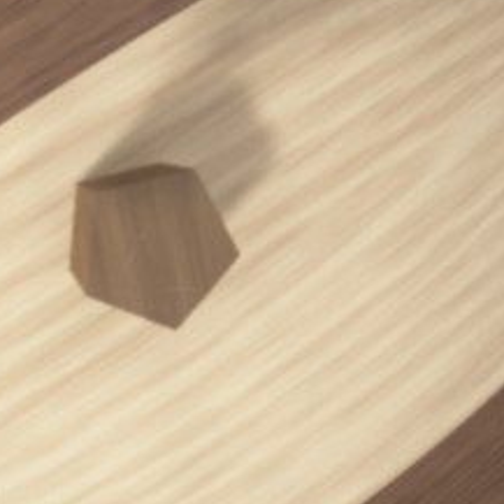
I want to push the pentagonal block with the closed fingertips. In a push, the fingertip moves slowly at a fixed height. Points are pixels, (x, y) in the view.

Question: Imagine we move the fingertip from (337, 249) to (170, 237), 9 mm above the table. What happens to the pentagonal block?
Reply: It slides along with almost no turn.

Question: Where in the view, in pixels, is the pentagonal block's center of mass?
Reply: (144, 239)

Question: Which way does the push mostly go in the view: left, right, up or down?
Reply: left
